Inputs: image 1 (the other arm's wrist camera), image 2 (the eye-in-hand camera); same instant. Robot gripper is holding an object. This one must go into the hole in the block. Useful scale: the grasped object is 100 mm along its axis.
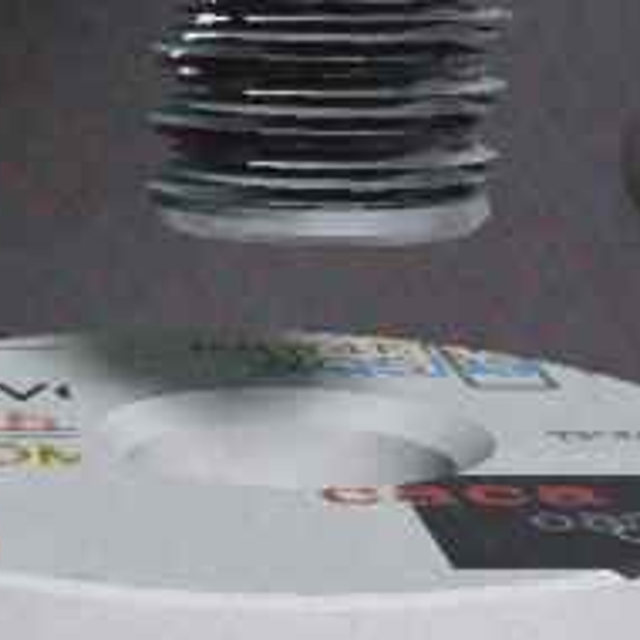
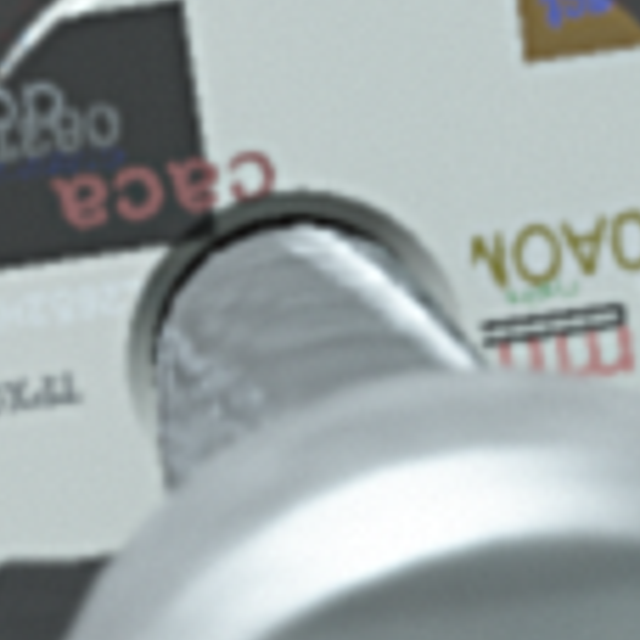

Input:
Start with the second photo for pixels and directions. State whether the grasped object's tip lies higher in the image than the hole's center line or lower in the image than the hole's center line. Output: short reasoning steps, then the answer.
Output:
Tip at (300, 371), hole at (296, 359)
Gap along the axis ≈ 9.9 mm
Pushed straight in, it lands at (290, 346)
Its miss has a component of 13.1 px toward the top of the picture
Scale that way ≈ 17.64 px/mm
Offset = 13.1 / 17.64 = 0.7 mm
So: Higher

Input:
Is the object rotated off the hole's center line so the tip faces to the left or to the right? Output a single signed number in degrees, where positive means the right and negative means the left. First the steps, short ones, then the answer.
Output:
Tip at (300, 371)
50 mm back along its center line: (377, 557)
If it were straight, that would be at (379, 551)
The difference has a component of 1.4 px to the left
At about 26.2 px/mm, that's 1.4 / 26.2 = 0.1 mm
Its rear end leans asin(0.1 / 50) = 0° that way
So: 0

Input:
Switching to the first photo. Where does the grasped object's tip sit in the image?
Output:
(316, 220)

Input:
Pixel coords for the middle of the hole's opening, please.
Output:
(292, 433)

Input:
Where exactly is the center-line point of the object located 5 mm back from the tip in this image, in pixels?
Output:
(324, 102)

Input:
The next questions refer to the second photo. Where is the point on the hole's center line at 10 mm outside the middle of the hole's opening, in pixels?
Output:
(307, 385)

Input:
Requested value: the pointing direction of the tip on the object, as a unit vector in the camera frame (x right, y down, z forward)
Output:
[0.01, -0.17, 0.98]

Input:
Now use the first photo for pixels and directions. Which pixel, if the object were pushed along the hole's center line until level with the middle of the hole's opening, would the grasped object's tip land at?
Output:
(300, 437)
